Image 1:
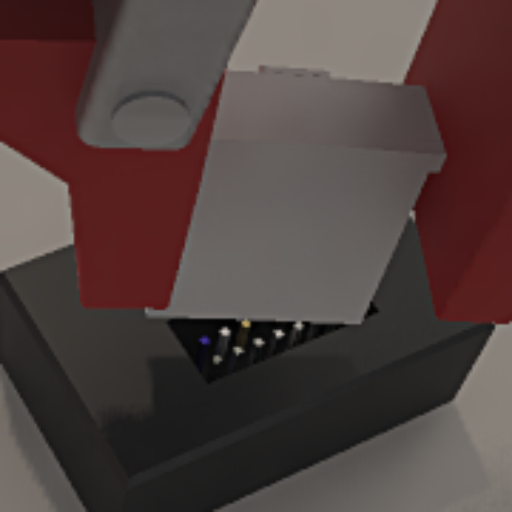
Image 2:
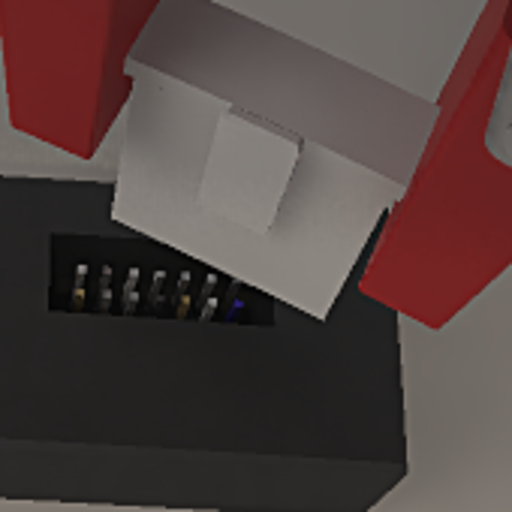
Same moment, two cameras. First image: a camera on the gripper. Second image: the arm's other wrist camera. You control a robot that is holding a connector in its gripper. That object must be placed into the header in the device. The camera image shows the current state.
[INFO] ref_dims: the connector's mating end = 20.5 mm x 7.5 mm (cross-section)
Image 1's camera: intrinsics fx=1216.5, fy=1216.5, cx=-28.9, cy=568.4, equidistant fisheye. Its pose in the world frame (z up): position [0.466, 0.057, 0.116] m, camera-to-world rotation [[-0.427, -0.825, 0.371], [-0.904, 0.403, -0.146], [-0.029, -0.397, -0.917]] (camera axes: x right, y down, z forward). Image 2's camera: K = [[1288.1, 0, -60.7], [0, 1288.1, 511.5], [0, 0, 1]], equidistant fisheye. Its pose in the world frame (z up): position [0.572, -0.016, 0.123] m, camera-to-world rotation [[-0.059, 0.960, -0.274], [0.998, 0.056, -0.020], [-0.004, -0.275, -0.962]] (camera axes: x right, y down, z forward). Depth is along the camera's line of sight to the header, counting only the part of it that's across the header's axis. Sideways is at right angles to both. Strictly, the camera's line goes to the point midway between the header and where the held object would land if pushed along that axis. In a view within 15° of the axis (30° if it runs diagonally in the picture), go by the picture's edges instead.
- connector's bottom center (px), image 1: (250, 289)
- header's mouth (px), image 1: (275, 316)
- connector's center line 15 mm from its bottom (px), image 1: (283, 183)
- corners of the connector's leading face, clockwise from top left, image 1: (139, 255), (346, 263), (359, 326), (145, 318)
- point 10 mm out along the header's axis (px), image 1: (293, 255)
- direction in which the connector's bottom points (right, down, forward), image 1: [0.00, 0.41, 0.91]
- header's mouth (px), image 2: (162, 279)
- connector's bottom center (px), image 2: (233, 236)
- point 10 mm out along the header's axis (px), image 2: (180, 228)
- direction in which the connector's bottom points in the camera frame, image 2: [0.04, 0.28, 0.96]
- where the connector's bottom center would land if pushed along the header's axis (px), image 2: (215, 277)
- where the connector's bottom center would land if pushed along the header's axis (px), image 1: (236, 337)
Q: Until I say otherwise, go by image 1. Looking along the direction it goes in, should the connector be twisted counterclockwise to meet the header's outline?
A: Yes.
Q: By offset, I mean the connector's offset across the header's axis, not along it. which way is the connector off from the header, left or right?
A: left
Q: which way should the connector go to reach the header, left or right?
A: right
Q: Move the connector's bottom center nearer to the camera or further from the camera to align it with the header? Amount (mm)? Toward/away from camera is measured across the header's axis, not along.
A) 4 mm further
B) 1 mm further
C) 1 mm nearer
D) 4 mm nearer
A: A
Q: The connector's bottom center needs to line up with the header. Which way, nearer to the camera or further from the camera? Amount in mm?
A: 4 mm further
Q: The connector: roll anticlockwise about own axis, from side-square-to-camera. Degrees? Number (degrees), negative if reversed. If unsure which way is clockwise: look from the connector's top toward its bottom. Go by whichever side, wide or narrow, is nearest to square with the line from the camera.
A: 20.9
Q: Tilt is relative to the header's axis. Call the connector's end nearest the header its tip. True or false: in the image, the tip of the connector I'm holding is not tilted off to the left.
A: False
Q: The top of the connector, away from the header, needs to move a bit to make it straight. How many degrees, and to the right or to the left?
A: 1.5° to the left
